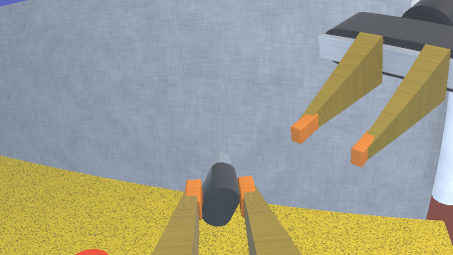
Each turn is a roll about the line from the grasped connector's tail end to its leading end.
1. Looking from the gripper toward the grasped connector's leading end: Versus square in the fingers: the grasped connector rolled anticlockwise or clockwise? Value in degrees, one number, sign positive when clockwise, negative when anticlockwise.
+26

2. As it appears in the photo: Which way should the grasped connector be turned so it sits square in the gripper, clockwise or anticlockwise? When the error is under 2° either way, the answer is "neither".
anticlockwise
